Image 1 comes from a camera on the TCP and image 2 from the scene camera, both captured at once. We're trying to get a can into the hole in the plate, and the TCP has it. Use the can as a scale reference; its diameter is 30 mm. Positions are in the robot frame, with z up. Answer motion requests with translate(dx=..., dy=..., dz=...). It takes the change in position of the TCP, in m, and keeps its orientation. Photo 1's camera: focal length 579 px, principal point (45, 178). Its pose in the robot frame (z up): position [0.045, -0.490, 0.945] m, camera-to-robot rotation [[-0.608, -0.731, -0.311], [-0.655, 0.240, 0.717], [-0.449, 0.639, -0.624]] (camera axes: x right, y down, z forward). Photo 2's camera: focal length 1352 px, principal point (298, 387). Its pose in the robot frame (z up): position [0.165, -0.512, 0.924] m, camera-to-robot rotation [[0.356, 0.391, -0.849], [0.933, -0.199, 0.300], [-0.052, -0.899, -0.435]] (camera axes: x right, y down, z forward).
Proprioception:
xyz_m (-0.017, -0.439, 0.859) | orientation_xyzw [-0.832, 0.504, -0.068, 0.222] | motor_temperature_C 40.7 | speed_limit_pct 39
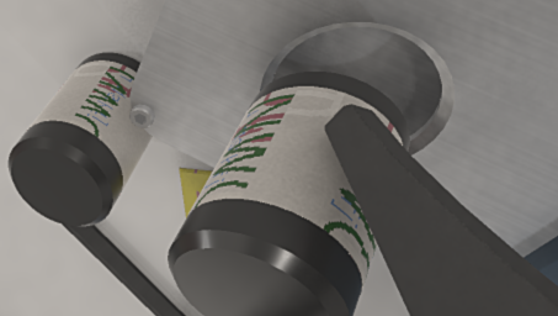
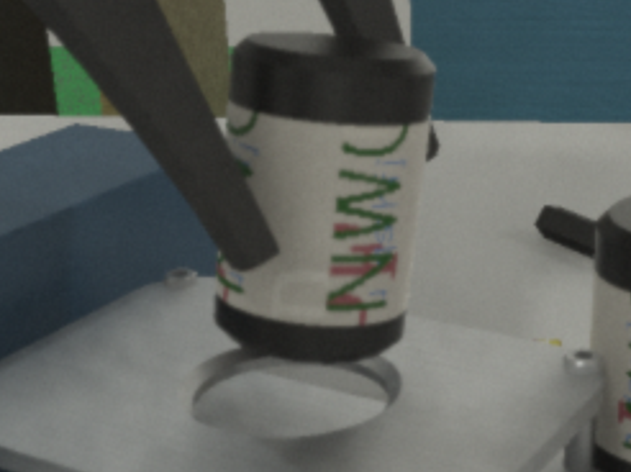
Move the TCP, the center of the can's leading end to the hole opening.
translate(dx=-0.001, dy=-0.003, dz=-0.009)

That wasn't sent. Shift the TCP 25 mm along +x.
translate(dx=0.025, dy=0.000, dz=0.000)
